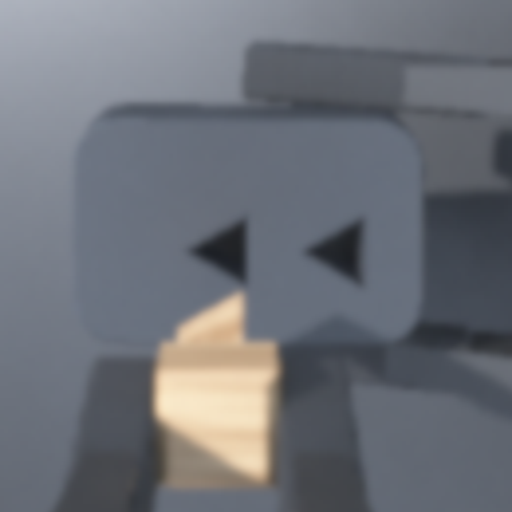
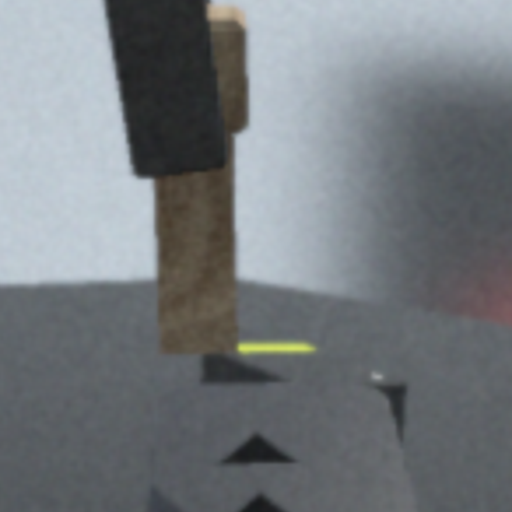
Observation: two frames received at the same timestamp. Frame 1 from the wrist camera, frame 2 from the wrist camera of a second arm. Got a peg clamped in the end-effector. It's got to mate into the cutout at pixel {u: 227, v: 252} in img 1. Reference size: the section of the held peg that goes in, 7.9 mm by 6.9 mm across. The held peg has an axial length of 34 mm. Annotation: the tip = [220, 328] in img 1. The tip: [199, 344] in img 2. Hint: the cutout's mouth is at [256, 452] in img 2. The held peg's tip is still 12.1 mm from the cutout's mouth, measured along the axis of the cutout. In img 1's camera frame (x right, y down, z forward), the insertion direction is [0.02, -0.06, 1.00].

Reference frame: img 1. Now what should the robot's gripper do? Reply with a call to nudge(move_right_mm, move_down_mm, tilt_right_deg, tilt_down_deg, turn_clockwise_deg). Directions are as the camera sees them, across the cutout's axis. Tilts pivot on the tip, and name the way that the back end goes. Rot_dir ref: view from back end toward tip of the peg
nudge(0.7, -5.9, 0, -1, 0)
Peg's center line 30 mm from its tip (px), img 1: [217, 417]
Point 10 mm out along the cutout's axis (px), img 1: [227, 271]
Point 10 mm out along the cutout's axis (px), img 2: [256, 365]
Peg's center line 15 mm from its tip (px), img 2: [195, 205]
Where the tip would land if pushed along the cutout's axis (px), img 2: [201, 450]
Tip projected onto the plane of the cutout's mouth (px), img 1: [222, 301]
